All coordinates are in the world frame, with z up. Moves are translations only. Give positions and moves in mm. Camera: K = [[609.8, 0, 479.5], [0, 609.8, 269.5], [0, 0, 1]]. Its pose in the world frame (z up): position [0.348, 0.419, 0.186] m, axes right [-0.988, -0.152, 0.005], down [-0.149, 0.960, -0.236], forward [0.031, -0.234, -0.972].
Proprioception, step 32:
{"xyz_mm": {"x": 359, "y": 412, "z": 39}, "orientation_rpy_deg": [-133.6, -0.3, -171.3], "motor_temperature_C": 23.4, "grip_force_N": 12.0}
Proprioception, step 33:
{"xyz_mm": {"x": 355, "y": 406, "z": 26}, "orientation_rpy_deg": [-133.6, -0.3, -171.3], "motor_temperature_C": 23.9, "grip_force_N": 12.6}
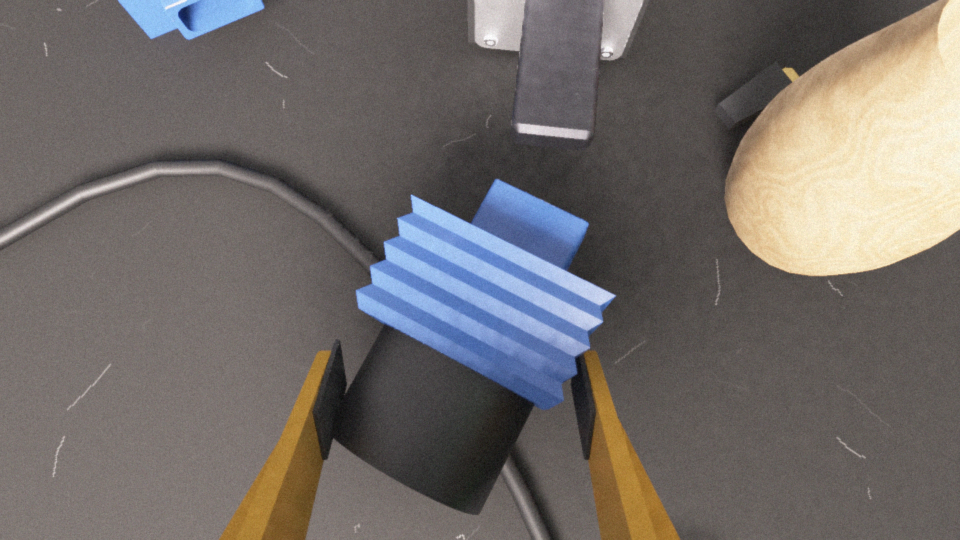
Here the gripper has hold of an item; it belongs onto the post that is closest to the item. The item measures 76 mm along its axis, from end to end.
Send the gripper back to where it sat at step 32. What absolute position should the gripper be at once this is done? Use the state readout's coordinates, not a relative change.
{"x": 359, "y": 412, "z": 39}
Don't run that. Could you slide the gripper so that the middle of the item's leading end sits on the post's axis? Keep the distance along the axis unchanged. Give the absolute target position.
{"x": 355, "y": 406, "z": 40}
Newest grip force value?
12.6 N
